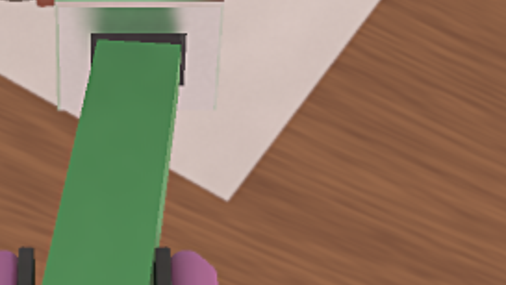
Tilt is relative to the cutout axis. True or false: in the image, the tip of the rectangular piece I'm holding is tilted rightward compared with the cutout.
True
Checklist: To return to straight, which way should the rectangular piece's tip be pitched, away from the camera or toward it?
The tip should be pitched 10° toward the camera.
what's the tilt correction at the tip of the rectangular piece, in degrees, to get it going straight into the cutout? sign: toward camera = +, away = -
+10°
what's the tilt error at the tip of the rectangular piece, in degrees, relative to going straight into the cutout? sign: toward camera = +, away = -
-10°
